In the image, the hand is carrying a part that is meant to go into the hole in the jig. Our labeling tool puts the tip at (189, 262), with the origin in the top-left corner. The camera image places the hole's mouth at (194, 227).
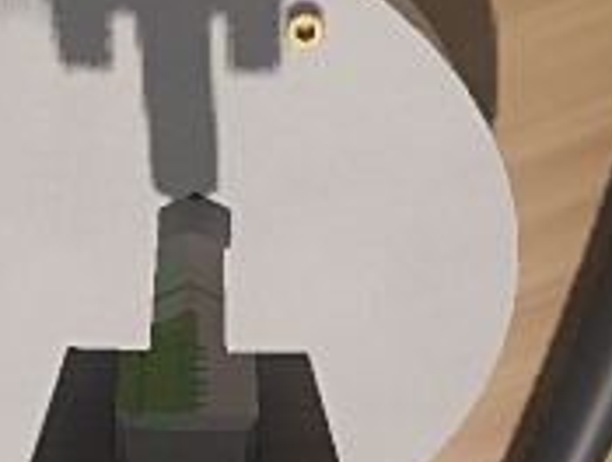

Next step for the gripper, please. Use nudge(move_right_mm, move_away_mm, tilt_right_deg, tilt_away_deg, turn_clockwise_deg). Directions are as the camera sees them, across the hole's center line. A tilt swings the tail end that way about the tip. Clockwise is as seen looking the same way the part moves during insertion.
nudge(0.5, -0.3, 0, 0, 0)
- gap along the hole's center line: 7.0 mm
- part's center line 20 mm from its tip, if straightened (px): (187, 375)
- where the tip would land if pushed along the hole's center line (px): (190, 229)
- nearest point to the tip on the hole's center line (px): (193, 260)
